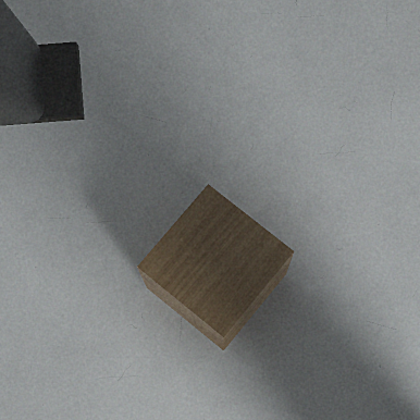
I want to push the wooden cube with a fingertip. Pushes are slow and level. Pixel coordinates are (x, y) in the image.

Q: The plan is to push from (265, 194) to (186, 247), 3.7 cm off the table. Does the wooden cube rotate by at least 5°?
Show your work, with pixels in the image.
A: In the image, it goes mostly left.
The center of mass is at (216, 270).
The push's line passes above the center of mass.
Pushing left, above the center of mass, turns it counterclockwise.
Answer: Yes
